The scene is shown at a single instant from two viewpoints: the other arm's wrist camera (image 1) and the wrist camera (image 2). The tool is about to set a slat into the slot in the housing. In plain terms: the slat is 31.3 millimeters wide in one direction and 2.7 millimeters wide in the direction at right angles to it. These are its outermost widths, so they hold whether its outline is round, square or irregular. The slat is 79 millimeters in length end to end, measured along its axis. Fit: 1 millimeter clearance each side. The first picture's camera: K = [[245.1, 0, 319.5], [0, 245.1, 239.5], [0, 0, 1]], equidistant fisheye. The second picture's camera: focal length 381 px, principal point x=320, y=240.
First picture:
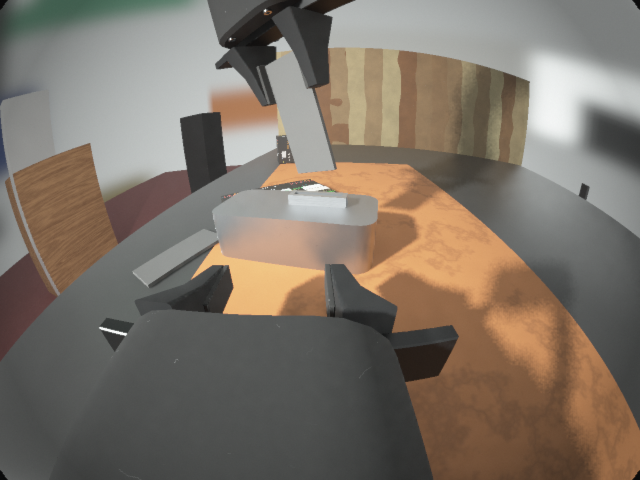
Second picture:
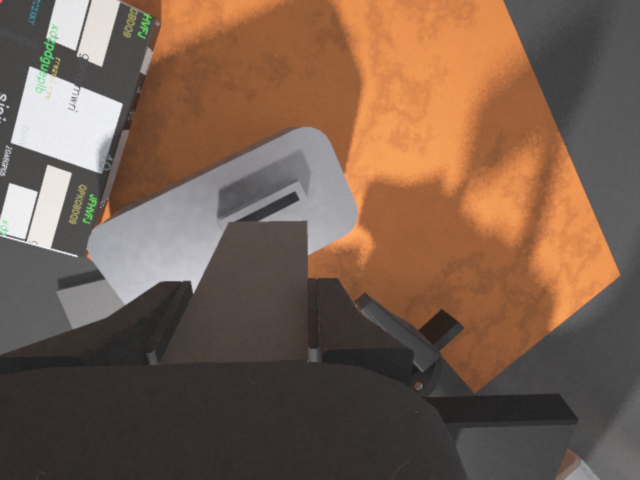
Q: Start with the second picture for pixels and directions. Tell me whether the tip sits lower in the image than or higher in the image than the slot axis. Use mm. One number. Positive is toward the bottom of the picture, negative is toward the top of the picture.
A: 1

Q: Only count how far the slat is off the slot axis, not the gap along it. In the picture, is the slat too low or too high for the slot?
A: It's too low in the picture.

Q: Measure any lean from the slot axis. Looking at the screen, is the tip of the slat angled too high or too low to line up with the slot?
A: Too high

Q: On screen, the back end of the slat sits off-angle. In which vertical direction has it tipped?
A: Down

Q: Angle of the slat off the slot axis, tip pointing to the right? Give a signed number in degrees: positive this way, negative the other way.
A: 11.5

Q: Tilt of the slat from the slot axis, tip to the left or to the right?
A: right

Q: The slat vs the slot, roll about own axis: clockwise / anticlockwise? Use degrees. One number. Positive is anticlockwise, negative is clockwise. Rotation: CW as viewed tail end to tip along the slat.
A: -23.3

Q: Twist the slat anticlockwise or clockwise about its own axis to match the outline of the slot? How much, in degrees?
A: anticlockwise, 23.3°
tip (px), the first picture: x=316, y=171
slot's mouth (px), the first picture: x=318, y=193
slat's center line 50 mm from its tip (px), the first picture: x=295, y=98
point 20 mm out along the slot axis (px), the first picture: x=317, y=165
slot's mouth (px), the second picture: x=264, y=212
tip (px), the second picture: x=268, y=224
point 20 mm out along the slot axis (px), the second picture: x=268, y=223
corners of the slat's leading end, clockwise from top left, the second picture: x=228, y=221, x=307, y=220, x=307, y=226, x=229, y=227
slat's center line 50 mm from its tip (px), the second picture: x=252, y=292
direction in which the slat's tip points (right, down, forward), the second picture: [-0.03, -0.42, 0.91]
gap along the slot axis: 16 mm
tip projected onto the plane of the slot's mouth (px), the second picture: x=264, y=215
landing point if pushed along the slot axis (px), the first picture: x=317, y=194

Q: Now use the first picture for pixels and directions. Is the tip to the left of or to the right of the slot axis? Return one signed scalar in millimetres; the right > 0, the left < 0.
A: -1
